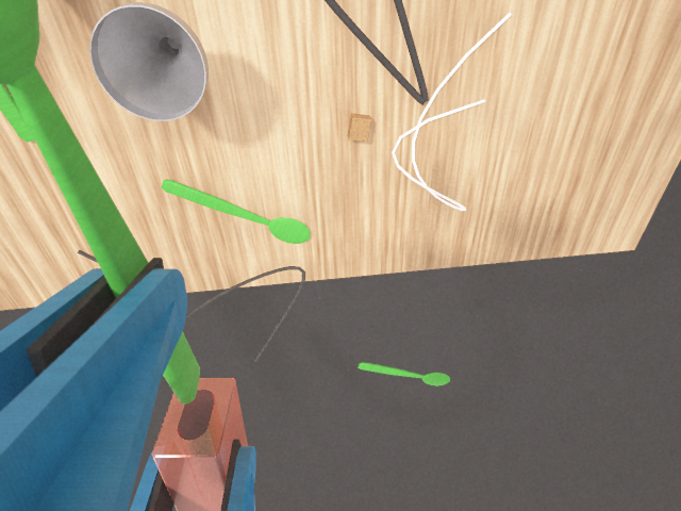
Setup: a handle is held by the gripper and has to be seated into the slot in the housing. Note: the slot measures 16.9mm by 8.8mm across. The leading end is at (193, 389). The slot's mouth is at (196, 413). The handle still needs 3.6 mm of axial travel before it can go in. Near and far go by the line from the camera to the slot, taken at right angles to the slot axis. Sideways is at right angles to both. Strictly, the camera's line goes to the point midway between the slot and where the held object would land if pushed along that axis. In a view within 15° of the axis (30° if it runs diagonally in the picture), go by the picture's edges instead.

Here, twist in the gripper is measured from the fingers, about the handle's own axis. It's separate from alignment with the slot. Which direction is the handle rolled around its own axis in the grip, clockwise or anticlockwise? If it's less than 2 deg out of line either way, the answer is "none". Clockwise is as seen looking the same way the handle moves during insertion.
none
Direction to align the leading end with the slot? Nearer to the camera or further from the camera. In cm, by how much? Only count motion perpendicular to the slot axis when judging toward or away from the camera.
nearer, 0.61 cm
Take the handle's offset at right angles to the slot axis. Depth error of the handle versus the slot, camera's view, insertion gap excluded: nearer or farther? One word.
farther
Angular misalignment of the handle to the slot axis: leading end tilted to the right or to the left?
right
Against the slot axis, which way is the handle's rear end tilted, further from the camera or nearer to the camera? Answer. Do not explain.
nearer
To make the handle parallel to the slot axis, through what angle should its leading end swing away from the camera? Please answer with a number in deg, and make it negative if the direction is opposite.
-10
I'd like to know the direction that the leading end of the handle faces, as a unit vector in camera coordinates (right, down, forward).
[-0.02, 0.67, 0.74]
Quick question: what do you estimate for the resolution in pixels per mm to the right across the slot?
3.6
